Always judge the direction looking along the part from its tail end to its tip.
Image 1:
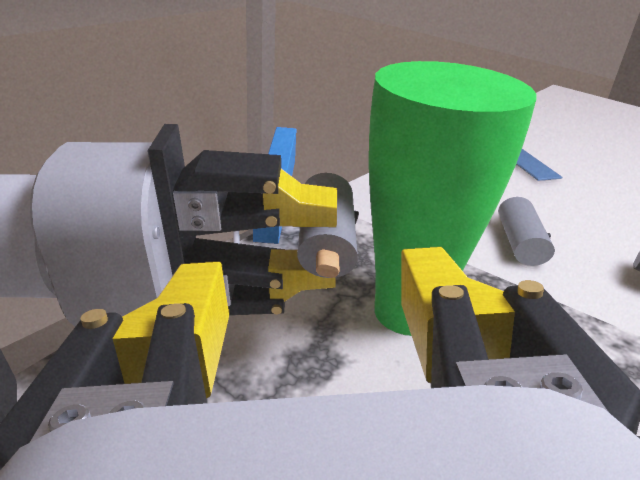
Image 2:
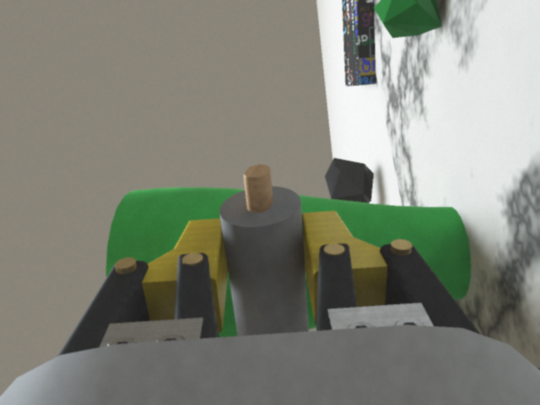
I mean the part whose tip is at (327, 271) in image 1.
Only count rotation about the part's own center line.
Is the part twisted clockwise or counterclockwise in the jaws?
Counterclockwise
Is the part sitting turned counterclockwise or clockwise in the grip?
Counterclockwise
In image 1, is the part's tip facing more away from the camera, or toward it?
Toward
